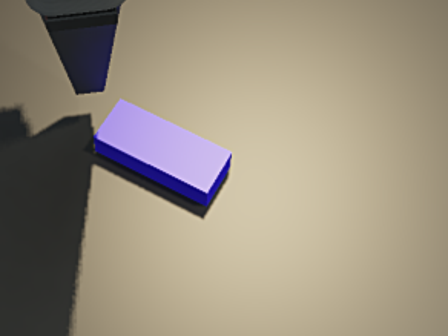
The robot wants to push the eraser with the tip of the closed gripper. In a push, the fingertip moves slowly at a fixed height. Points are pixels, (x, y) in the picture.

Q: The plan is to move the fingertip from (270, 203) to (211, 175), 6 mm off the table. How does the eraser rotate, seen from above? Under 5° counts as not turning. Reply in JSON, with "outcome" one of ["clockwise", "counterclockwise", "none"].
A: {"outcome": "none"}
